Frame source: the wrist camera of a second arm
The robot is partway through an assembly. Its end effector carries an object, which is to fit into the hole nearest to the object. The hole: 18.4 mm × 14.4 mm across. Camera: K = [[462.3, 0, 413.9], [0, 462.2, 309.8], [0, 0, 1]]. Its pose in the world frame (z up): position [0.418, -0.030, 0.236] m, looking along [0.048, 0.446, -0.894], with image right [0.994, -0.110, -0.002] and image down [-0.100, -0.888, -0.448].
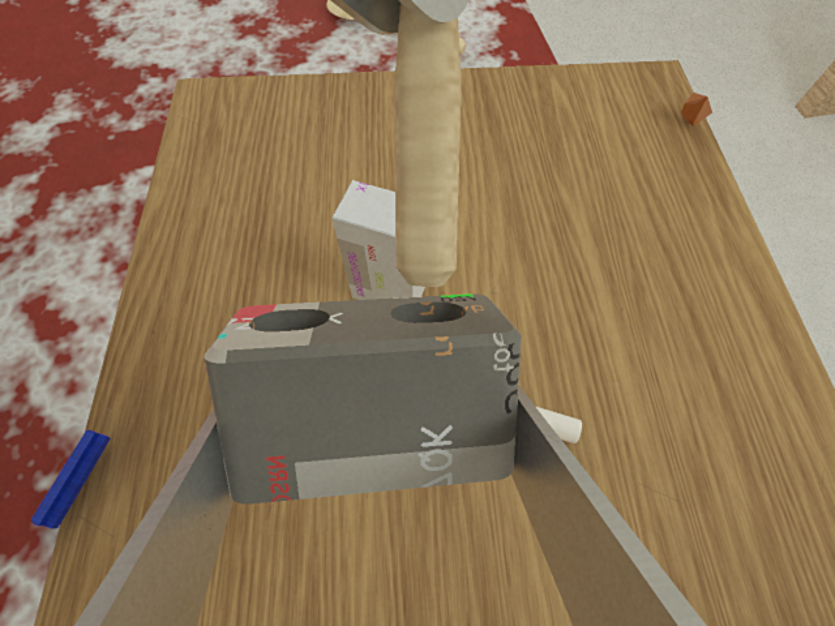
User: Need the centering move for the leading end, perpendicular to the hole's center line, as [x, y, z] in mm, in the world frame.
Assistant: [0.3, -1.8, 1.7]
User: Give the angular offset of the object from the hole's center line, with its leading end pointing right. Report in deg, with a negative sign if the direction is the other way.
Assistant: -1.2
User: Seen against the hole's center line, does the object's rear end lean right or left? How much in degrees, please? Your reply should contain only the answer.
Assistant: 1.2 deg right
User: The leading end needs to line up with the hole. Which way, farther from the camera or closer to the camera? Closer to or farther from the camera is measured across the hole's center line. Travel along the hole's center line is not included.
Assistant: closer
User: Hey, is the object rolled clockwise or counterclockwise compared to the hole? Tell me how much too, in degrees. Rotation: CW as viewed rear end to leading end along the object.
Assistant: 21.5 deg clockwise
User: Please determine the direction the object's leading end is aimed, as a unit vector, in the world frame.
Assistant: [-0.09, -0.73, -0.68]
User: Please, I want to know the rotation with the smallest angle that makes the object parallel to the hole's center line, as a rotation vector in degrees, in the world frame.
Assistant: [3, -1, 1]
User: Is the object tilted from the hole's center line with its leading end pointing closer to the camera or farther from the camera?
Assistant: closer
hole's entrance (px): (428,311)
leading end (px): (425,283)
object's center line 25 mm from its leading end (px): (426,175)
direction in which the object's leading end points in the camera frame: [0.00, 0.96, 0.28]
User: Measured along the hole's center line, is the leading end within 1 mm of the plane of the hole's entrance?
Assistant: no
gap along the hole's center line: 6.3 mm
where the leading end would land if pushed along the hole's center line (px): (426,308)
